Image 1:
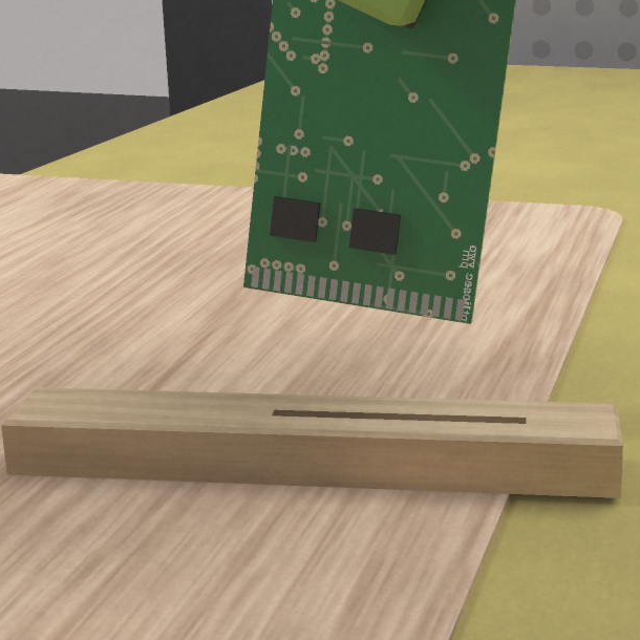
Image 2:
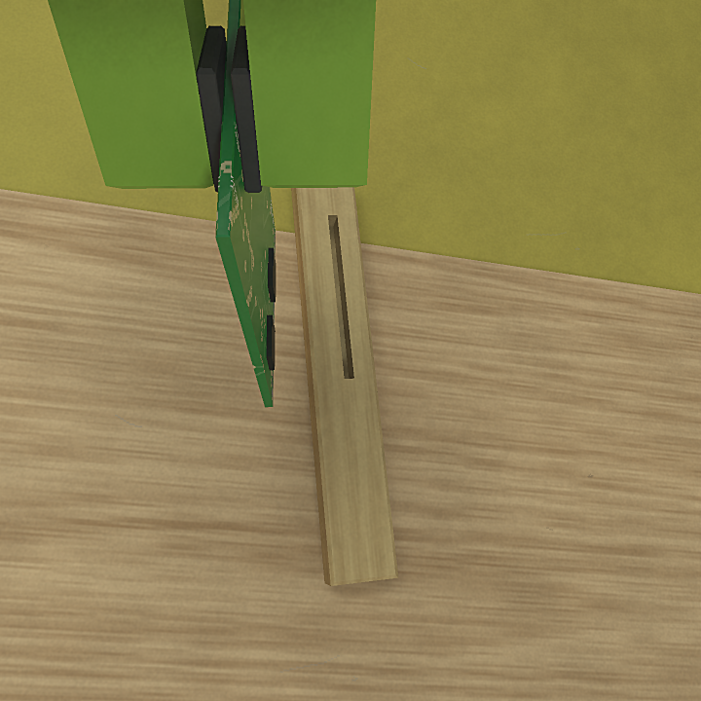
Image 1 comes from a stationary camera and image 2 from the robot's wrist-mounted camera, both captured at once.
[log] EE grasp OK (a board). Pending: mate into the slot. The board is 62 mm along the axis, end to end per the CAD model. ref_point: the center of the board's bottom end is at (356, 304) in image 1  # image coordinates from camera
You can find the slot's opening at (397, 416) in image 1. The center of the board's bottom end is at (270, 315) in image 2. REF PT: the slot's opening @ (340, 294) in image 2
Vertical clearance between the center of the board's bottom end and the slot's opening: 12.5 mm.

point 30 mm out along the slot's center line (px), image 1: (394, 238)
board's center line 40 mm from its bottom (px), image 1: (384, 71)
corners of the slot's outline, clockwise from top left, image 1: (274, 409), (526, 417), (526, 423), (271, 415)
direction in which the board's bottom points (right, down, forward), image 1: [-0.12, 0.98, 0.18]
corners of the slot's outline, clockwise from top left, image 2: (327, 215), (337, 215), (354, 378), (344, 378)
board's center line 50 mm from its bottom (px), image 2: (241, 156)
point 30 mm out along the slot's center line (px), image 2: (367, 238)
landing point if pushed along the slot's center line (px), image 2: (266, 332)
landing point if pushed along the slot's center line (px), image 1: (358, 372)

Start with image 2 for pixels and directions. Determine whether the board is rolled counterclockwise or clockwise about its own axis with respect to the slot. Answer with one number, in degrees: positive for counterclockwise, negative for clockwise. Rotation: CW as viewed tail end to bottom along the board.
-5

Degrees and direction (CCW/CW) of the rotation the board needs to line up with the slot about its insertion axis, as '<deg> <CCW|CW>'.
5 CCW

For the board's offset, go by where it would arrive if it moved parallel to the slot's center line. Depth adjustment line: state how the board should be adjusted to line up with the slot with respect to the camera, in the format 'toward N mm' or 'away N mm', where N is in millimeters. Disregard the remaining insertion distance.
away 15.1 mm

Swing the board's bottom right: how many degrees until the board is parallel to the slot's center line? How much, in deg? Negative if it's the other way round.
-10

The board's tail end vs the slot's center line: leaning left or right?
left

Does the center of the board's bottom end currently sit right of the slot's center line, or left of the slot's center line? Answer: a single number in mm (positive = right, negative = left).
-13.0

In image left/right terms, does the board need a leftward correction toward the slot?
No

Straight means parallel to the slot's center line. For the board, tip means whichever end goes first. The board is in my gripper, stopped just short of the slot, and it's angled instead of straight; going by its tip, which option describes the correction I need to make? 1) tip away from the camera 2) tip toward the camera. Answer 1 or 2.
1

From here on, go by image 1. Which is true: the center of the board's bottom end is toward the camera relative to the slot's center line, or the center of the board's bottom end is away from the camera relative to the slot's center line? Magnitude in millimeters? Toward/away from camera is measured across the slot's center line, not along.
away, 18.8 mm

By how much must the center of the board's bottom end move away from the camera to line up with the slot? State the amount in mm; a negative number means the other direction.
-18.8

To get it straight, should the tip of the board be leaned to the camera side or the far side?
Lean it 7° to the far side.
